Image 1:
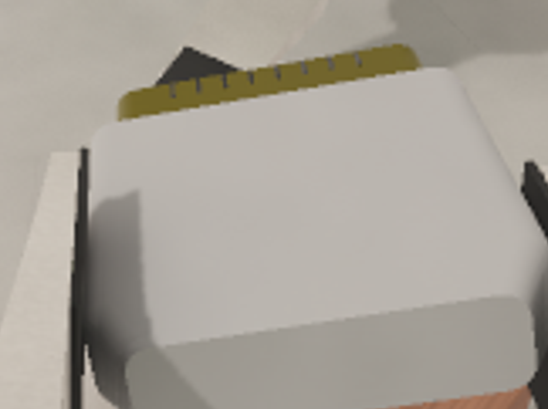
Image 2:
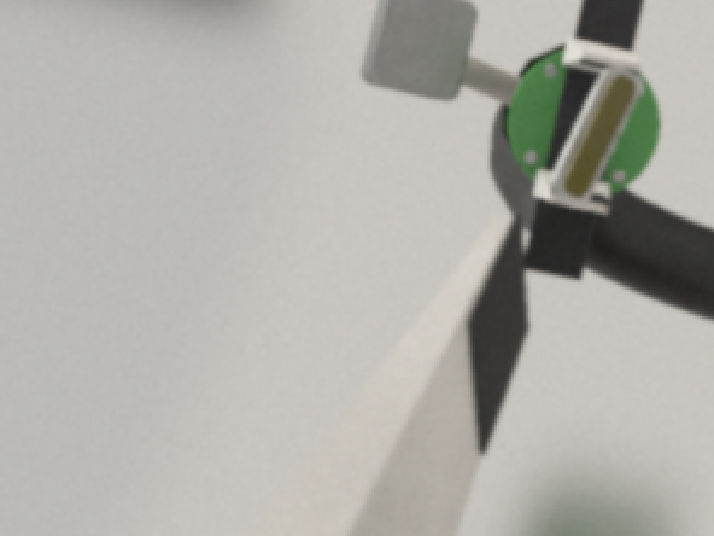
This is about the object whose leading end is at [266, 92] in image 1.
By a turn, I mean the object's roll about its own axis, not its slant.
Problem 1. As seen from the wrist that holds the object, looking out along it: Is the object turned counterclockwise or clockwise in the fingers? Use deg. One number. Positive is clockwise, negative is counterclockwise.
-13

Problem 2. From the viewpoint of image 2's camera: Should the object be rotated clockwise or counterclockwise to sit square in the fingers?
Counterclockwise

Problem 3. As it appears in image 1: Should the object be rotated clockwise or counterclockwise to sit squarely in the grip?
Clockwise

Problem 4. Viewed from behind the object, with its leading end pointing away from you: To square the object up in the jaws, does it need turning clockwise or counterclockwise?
Clockwise
